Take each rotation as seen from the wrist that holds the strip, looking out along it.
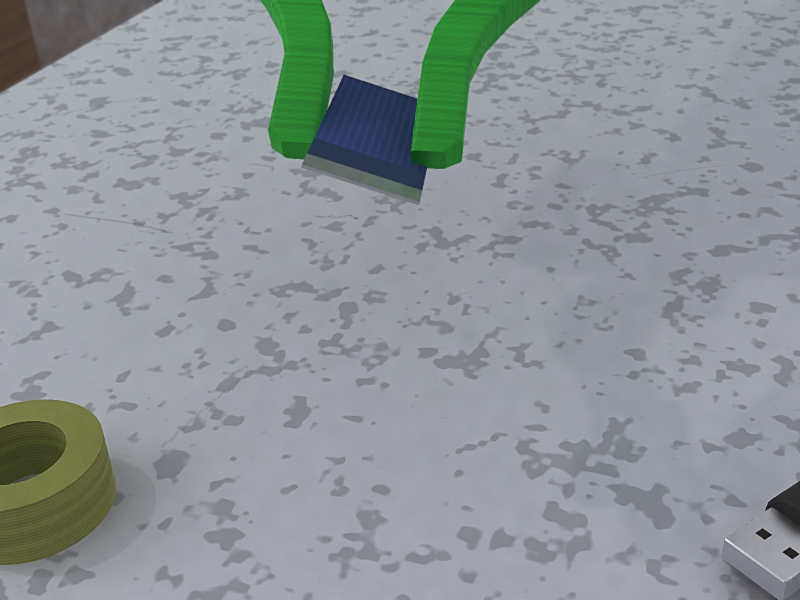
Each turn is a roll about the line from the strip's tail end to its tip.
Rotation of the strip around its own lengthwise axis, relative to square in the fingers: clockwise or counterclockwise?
counterclockwise

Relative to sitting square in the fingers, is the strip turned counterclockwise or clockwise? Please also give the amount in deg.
15° counterclockwise
